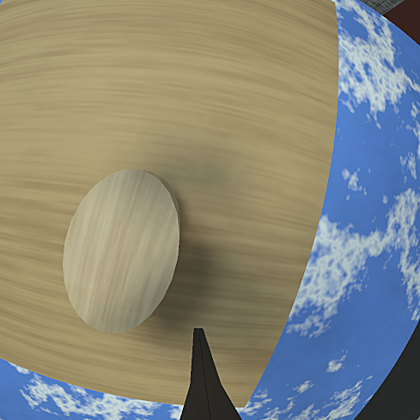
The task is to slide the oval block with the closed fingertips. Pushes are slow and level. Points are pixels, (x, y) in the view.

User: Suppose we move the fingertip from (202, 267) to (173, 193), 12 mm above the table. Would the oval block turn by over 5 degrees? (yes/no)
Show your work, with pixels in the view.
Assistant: In the view, it goes mostly up.
The center of mass is at (125, 249). Projected to the push's height, it's at (128, 244).
The push's line passes right of the center of mass.
Pushing up, right of the center of mass, turns it counterclockwise.
Answer: yes
